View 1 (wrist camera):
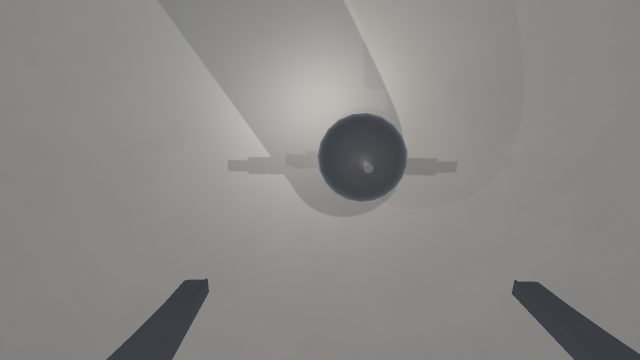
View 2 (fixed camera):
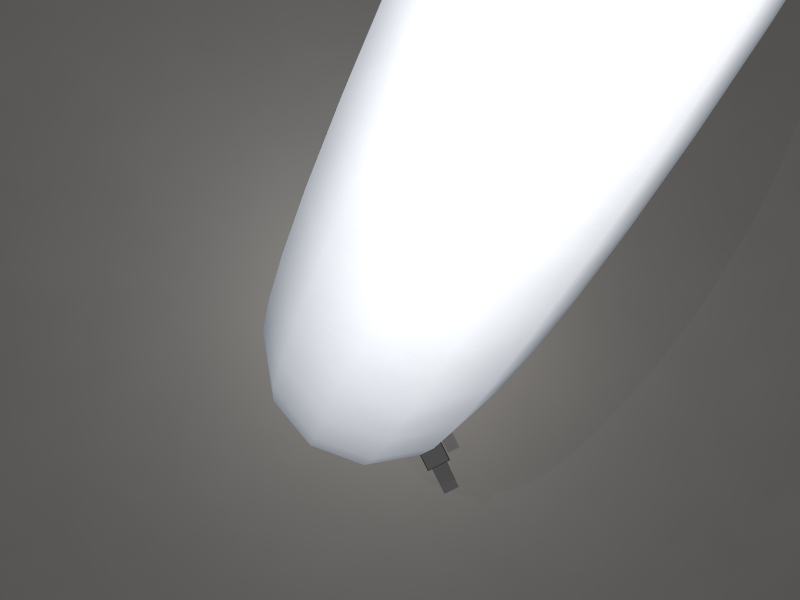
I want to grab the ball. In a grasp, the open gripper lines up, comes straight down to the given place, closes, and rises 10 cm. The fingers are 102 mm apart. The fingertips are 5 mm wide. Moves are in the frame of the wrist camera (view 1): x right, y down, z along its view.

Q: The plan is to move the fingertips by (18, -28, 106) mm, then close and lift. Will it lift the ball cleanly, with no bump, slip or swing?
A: No

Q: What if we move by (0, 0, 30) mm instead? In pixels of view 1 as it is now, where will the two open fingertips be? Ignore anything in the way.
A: (233, 261) and (469, 262)
